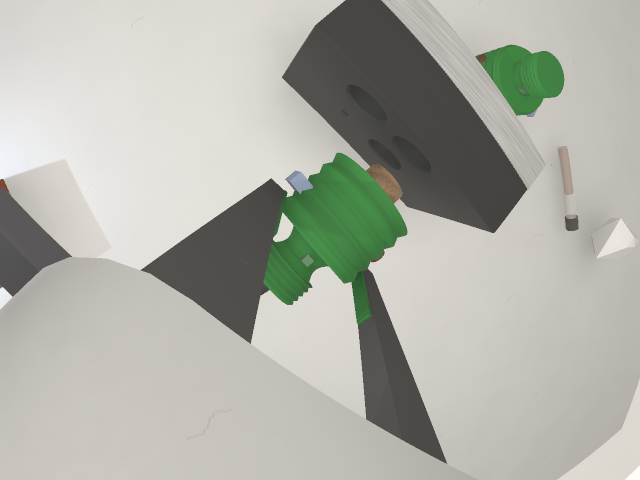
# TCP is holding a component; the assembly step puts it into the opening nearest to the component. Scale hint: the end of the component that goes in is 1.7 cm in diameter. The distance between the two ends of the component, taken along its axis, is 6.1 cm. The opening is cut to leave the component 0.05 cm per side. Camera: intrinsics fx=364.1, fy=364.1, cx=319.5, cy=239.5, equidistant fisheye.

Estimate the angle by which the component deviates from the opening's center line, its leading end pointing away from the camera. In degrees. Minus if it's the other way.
1
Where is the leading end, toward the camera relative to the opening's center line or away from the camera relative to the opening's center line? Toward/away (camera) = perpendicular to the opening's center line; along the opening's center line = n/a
Away
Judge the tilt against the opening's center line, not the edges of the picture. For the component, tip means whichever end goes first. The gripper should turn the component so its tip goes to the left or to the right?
So the tip goes to the left.
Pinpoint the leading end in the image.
x=388, y=179
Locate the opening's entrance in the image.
x=411, y=154
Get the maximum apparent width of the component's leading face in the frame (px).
41 px
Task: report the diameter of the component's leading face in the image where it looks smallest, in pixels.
11 px
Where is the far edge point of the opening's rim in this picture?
x=406, y=159
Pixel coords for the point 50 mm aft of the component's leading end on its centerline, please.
x=291, y=262
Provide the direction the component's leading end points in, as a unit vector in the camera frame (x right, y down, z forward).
[0.76, -0.65, 0.02]
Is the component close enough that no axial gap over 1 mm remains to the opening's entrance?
No
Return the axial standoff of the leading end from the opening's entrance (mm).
12.3 mm
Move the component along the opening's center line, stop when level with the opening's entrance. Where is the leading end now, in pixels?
x=408, y=158
